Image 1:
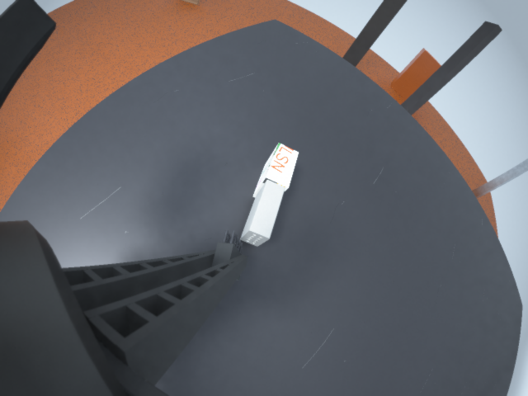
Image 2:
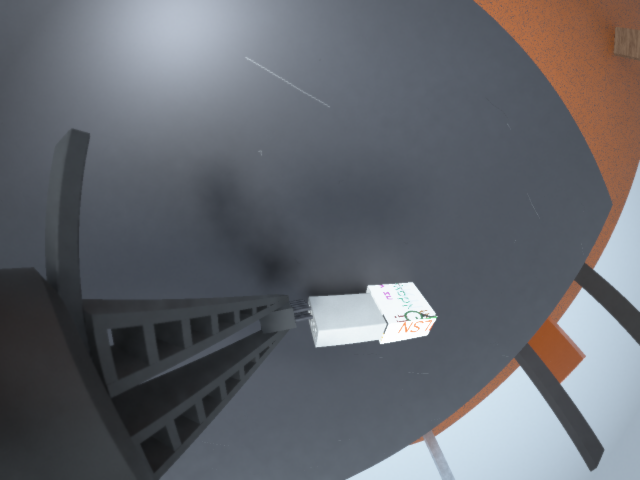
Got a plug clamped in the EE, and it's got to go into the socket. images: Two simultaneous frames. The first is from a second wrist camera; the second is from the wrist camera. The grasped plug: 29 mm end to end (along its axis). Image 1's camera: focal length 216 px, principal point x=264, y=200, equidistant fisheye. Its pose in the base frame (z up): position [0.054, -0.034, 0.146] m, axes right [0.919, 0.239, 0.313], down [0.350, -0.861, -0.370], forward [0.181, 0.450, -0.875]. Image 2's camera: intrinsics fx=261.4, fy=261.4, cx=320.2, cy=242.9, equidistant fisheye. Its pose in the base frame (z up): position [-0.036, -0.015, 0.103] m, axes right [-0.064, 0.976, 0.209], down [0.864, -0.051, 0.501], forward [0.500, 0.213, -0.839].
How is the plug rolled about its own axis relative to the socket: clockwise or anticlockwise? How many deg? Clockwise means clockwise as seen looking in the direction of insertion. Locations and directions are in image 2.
30° anticlockwise
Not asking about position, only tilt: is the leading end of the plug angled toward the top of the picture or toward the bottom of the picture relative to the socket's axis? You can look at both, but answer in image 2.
up
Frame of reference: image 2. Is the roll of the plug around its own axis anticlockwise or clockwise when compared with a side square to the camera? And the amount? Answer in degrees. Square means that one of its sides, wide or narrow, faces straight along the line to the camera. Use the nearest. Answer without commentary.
16° clockwise
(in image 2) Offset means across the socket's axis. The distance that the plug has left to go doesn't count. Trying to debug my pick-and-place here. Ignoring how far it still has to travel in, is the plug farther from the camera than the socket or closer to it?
Closer
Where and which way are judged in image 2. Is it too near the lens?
Yes
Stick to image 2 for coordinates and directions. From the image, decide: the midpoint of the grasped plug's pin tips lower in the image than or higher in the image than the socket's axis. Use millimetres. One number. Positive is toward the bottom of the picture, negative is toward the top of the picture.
-8
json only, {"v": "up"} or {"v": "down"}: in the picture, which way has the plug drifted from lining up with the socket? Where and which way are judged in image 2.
{"v": "up"}
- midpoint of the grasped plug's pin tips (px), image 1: x=234, y=237
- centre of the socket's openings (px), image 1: x=253, y=239
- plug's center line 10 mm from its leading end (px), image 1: x=231, y=249
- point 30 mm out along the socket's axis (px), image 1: x=240, y=277
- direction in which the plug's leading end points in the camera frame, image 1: [0.16, -0.83, 0.53]
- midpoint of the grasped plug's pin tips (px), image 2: x=307, y=308
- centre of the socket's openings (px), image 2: x=312, y=321
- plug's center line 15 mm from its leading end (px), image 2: x=282, y=313
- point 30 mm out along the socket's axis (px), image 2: x=263, y=323
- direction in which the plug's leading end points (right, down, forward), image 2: [0.95, -0.15, 0.28]
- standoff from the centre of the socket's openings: 5 mm
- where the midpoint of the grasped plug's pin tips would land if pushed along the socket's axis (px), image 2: x=315, y=307
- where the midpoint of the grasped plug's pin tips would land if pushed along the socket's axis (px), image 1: x=236, y=231
